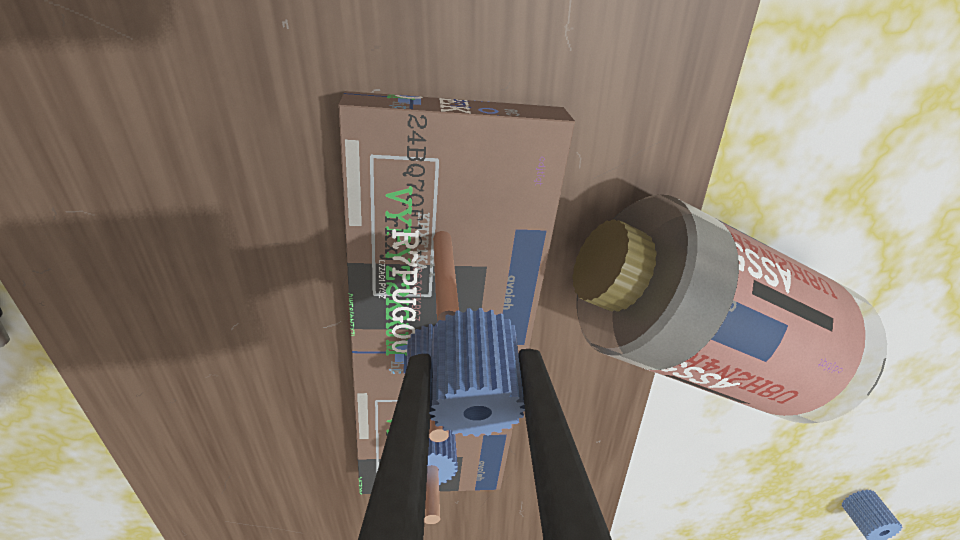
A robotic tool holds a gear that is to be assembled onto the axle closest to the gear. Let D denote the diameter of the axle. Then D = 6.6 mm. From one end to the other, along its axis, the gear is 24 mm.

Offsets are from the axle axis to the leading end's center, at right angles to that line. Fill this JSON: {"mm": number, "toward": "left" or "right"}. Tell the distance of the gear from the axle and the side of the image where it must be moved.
{"mm": 7, "toward": "left"}
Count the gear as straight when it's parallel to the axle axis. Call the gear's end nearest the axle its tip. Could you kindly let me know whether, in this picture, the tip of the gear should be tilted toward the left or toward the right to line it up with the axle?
The tip should be tilted toward the left.
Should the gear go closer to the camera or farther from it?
Closer
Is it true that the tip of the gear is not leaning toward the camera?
No
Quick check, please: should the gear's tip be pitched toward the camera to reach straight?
No
